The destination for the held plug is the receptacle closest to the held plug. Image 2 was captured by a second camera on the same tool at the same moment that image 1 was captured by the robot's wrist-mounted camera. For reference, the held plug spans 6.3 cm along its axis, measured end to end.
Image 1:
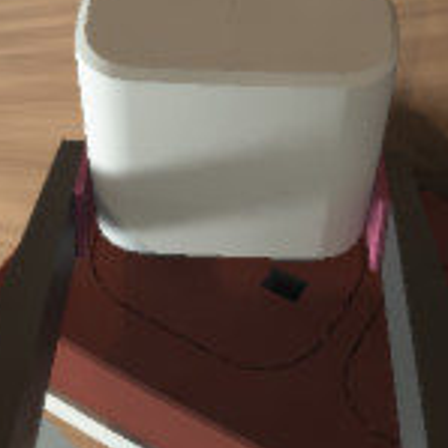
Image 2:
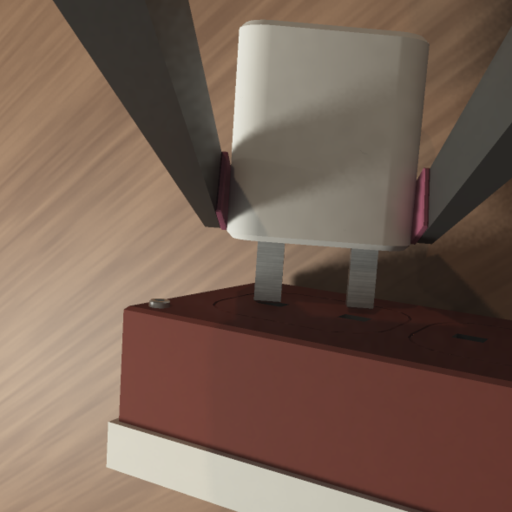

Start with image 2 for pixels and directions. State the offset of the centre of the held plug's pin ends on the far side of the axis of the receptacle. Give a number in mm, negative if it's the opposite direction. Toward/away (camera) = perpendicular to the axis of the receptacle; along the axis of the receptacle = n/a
0
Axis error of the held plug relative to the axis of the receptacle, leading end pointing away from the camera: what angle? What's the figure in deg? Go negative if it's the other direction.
0
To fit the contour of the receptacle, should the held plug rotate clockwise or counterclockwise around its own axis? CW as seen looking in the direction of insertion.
Clockwise
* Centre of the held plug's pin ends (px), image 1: [229, 252]
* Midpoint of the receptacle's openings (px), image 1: [228, 256]
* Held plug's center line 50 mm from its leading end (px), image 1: [236, 79]
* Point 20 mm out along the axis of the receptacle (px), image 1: [231, 197]
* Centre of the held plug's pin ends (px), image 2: [313, 304]
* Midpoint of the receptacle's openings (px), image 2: [312, 310]
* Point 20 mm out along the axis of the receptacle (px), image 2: [319, 227]
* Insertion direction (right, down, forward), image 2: [-0.08, 0.99, 0.13]
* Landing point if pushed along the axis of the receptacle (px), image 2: [312, 310]
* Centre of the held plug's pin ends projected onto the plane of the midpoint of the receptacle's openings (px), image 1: [229, 256]
